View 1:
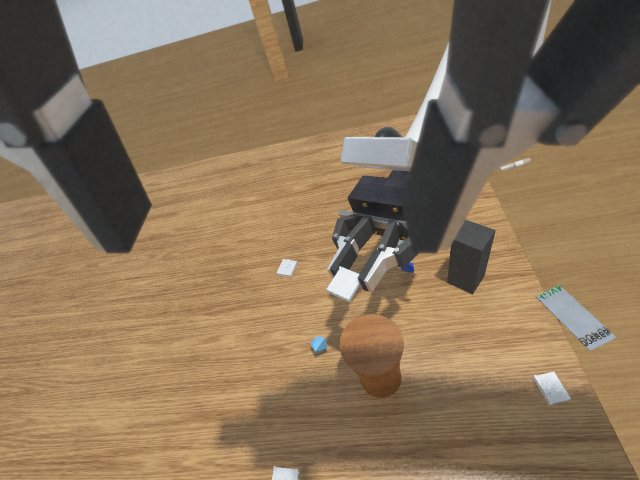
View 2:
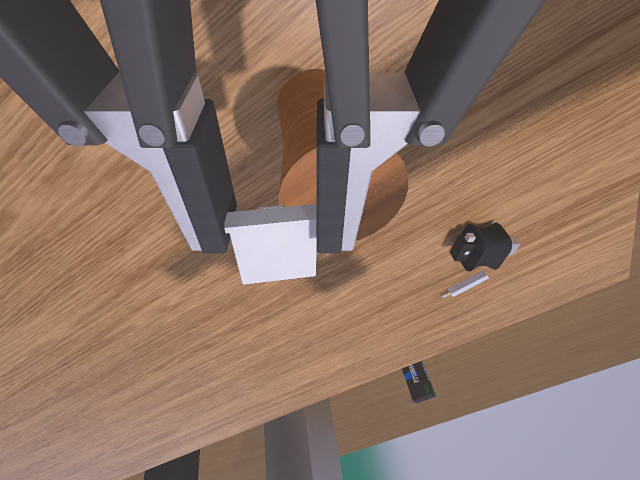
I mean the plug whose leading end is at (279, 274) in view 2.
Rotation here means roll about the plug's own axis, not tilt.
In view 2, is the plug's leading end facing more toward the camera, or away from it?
away
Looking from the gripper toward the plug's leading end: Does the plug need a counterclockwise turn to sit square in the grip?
no
